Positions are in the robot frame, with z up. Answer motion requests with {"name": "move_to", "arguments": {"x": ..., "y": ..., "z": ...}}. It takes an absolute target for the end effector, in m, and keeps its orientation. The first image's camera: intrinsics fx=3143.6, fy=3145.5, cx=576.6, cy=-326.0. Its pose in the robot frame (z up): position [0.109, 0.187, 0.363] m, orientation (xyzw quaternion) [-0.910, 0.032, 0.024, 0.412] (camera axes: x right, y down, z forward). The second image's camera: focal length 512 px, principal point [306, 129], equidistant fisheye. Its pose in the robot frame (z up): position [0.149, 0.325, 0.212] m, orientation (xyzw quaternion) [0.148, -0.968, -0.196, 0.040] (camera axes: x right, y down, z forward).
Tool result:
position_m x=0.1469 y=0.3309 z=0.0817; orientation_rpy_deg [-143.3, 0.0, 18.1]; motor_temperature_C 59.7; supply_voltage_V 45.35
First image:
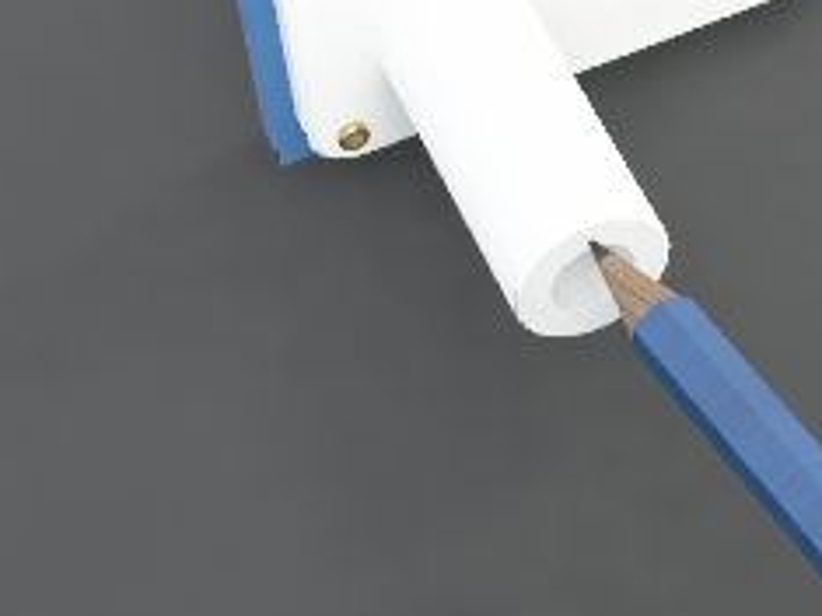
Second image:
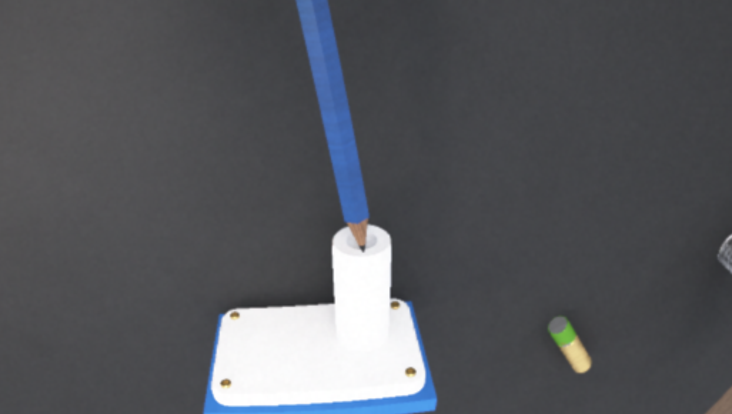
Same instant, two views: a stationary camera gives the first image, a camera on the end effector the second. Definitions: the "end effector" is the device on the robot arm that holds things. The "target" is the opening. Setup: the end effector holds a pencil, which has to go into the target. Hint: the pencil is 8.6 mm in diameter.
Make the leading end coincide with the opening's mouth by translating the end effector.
{"name": "move_to", "arguments": {"x": 0.1467, "y": 0.3311, "z": 0.0750}}
